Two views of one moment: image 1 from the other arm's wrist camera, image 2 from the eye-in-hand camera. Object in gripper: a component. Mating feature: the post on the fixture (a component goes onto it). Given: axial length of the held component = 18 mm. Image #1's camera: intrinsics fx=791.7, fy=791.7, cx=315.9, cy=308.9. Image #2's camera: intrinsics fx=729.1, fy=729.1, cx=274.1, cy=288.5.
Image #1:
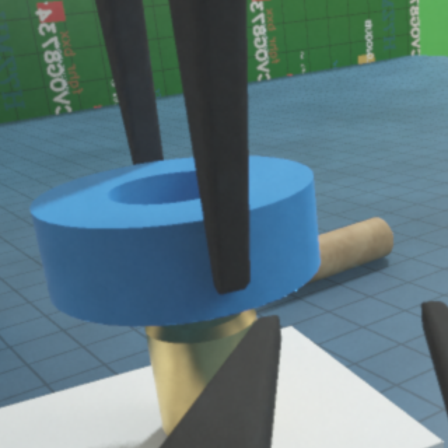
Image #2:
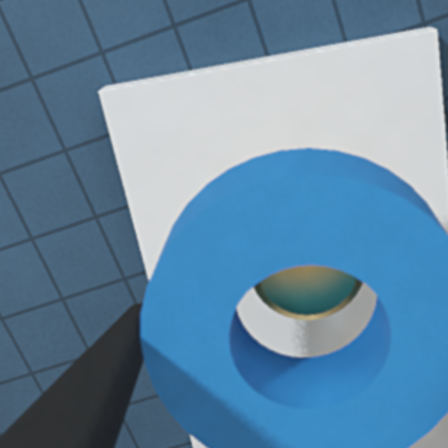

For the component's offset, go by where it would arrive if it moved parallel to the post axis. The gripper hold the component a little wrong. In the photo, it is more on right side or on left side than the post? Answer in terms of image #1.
Left side
